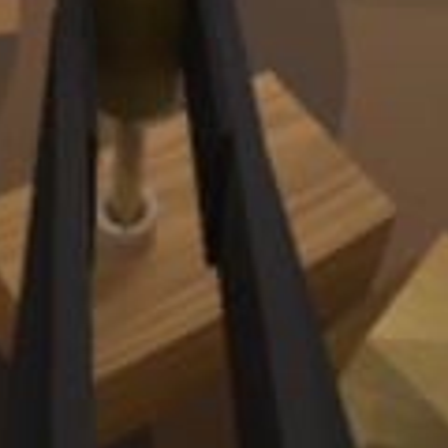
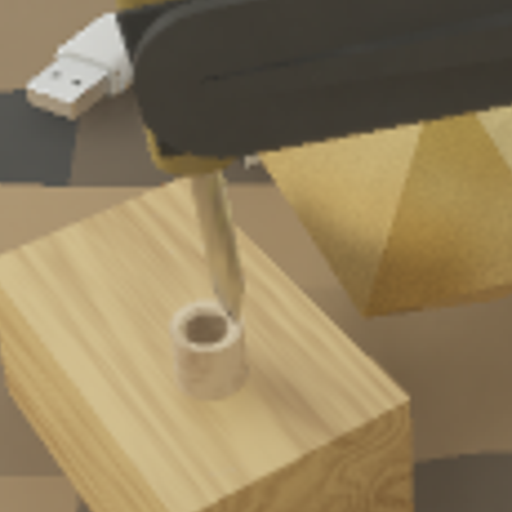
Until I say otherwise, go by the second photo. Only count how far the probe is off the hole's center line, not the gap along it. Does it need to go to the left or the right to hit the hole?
left

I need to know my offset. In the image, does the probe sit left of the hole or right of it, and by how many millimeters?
Right of it, 4.0 mm

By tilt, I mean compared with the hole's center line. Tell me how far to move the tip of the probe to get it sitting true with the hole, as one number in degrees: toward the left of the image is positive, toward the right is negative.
5°

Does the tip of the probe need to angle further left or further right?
Further left

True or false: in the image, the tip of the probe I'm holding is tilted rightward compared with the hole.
True
